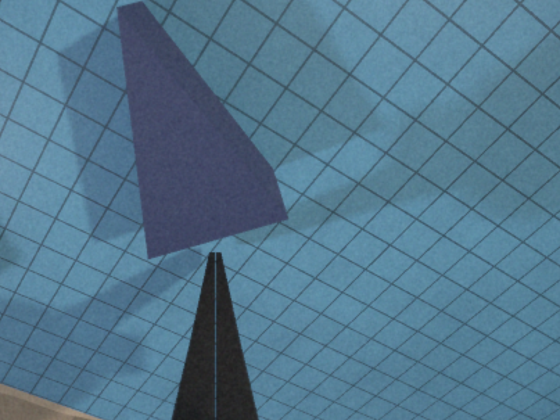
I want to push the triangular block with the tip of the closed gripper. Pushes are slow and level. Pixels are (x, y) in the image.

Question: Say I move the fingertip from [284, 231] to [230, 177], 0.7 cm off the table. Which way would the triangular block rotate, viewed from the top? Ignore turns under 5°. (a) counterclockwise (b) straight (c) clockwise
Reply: b
